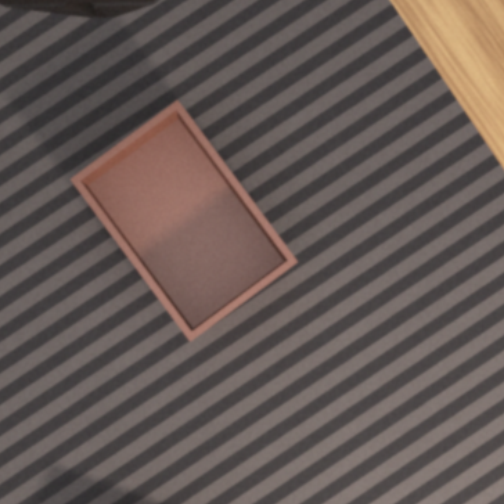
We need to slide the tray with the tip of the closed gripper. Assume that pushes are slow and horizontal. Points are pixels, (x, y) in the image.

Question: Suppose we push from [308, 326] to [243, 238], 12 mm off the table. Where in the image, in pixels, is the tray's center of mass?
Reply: [185, 222]

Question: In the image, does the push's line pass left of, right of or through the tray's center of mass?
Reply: Right of it

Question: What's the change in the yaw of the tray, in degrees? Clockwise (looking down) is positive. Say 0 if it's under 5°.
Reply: -10
